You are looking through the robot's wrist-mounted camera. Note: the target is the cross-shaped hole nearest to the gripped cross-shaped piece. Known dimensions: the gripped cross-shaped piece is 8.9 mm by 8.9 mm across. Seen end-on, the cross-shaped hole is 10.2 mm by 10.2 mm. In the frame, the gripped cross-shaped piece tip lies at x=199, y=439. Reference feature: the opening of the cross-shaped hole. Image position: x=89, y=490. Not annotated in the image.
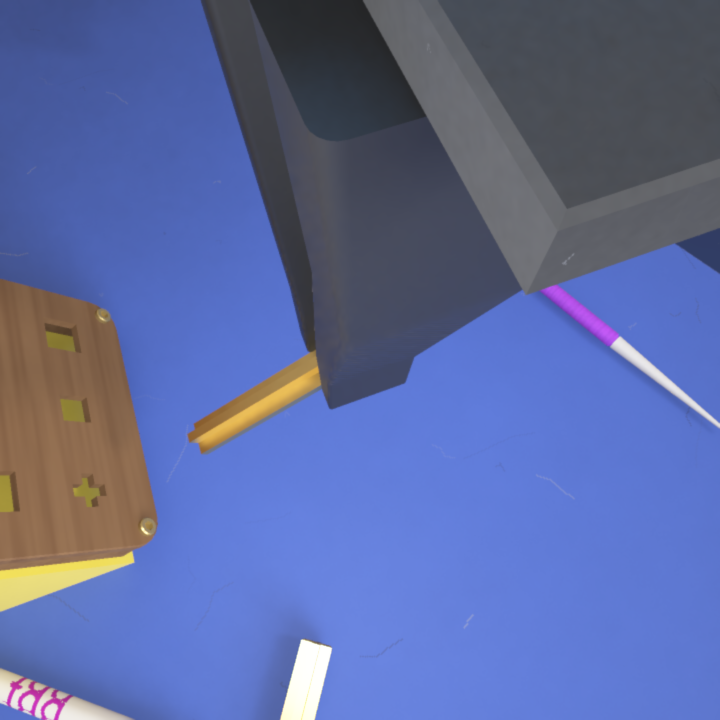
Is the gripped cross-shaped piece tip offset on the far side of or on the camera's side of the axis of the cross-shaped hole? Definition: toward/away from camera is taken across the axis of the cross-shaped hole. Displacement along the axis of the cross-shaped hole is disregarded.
Far side

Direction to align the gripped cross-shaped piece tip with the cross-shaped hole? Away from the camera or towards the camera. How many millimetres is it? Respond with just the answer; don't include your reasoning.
6 mm towards

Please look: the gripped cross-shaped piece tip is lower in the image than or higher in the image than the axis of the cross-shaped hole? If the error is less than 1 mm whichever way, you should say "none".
Lower

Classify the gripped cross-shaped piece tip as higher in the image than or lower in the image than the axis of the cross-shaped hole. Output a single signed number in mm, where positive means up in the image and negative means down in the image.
-5

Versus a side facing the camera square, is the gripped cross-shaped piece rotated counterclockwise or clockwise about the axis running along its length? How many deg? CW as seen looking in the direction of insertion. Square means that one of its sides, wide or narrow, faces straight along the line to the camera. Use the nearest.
24° clockwise

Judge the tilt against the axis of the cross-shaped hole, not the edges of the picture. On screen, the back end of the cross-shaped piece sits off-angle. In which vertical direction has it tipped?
Down

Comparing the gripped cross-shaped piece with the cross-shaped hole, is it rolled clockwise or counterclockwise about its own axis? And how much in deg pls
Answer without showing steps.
2° counterclockwise

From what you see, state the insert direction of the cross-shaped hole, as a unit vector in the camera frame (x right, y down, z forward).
[-0.77, 0.49, 0.41]

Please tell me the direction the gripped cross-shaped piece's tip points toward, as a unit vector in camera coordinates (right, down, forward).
[-0.79, 0.46, 0.42]

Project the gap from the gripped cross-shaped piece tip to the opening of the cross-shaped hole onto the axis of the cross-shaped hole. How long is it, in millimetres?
38 mm

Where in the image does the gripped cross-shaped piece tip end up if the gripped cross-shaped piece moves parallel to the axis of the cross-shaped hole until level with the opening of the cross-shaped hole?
x=115, y=495
